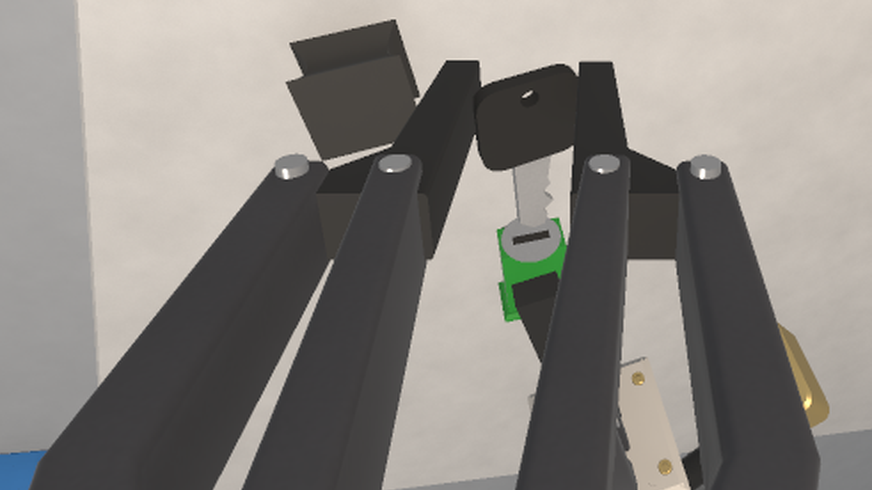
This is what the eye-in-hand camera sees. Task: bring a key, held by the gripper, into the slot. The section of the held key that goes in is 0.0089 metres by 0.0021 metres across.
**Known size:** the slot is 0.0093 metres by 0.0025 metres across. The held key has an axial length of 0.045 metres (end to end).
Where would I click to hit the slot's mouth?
x=531, y=237
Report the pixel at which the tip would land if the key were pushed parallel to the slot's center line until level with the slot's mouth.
x=539, y=249
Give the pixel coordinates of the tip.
x=537, y=222
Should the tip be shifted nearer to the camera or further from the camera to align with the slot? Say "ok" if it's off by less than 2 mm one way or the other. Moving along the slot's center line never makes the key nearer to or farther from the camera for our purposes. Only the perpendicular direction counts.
Further
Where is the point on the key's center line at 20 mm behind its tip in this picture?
x=532, y=164
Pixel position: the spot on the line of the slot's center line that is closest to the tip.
x=528, y=209
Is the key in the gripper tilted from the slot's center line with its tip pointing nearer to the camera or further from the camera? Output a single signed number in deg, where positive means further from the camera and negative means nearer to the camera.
0.0
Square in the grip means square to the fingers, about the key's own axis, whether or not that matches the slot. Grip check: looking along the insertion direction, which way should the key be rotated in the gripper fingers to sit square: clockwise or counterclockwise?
Clockwise
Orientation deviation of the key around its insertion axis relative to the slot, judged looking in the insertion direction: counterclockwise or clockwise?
counterclockwise
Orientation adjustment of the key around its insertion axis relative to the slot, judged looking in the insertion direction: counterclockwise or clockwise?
clockwise
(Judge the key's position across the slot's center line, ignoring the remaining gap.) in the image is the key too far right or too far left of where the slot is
too far right
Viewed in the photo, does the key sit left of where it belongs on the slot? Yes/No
No
